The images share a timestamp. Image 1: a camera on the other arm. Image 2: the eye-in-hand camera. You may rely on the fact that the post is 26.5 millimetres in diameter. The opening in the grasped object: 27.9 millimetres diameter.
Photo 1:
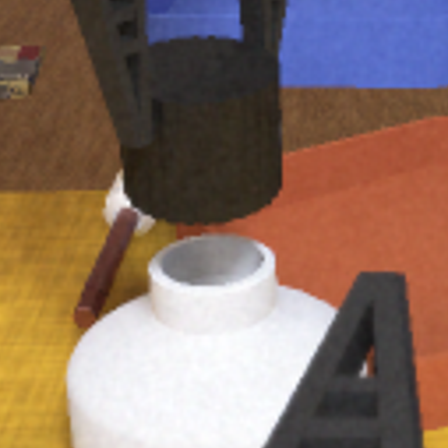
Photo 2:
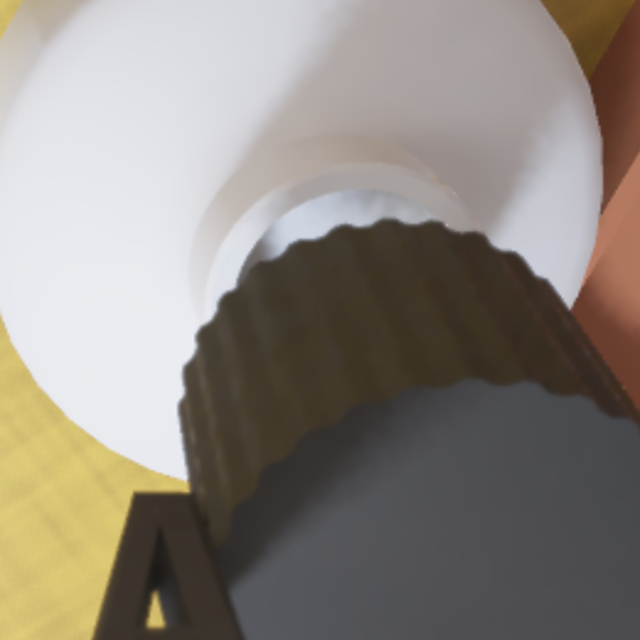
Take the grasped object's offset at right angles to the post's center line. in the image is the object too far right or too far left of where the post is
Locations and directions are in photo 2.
too far left

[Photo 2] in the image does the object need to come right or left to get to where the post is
right

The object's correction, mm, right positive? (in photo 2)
2.6 mm

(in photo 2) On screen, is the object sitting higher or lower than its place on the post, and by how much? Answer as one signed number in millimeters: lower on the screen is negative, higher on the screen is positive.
-1.0 mm

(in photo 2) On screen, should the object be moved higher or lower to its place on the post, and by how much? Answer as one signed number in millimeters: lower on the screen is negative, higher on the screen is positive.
+1.0 mm

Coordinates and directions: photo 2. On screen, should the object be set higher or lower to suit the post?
higher

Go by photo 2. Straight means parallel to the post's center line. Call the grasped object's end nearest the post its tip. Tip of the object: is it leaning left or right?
Right.

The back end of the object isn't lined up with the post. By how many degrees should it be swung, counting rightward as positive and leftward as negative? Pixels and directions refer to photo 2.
+4°

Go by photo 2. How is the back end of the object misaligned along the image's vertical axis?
Tilted down
